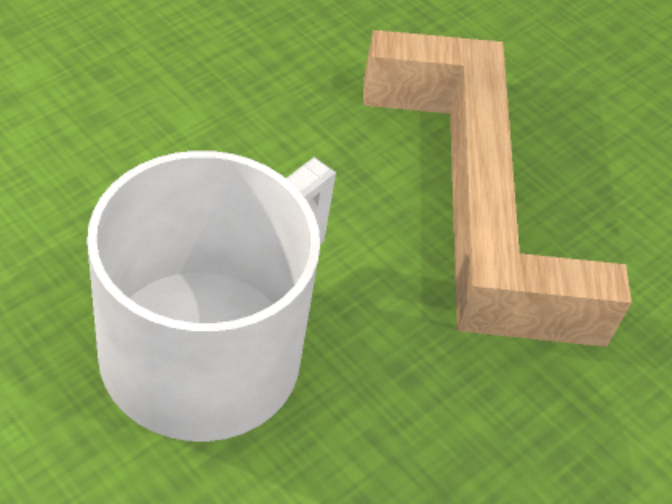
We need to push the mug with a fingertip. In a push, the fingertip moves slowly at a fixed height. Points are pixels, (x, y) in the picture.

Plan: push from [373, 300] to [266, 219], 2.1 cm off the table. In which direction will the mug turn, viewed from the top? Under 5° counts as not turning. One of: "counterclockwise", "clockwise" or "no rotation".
counterclockwise

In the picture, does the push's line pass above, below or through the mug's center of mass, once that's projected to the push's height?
Above it

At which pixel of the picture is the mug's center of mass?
[210, 300]
